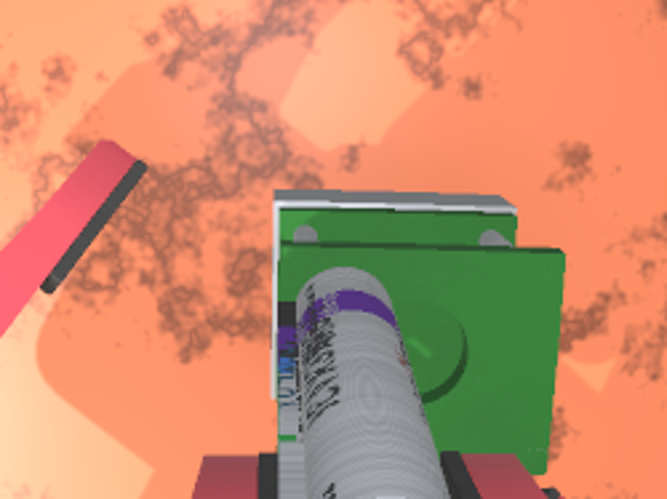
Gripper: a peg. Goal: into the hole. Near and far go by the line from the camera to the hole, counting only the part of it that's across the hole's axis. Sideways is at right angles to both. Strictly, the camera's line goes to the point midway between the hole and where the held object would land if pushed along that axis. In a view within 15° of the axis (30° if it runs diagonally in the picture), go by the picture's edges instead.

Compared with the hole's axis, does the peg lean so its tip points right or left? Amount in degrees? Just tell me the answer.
Right, 2°
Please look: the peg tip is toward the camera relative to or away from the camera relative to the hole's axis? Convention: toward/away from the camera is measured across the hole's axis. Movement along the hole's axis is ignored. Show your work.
Tip at x=342, y=313, hole at x=414, y=353
Gap along the axis ≈ 1.8 mm
Pushed straight in, it lands at x=342, y=310
Its miss has a component of 64.8 px toward the camera
Scale that way ≈ 5.47 px/mm
Offset = 64.8 / 5.47 = 11.8 mm
Answer: Toward
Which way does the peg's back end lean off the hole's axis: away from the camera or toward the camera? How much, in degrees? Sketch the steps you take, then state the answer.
Tip at x=342, y=313
50 mm back along its center line: x=364, y=437
If it were straight, that would be at x=366, y=407
The difference has a component of 27.8 px away from the camera
At about 7.18 px/mm, that's 27.8 / 7.18 = 3.9 mm
Its back end leans asin(3.9 / 50) = 4° that way, so its tip points toward the camera
Answer: Away, 4°
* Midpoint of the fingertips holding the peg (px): x=358, y=489
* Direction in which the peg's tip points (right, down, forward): [0.00, -0.36, 0.93]
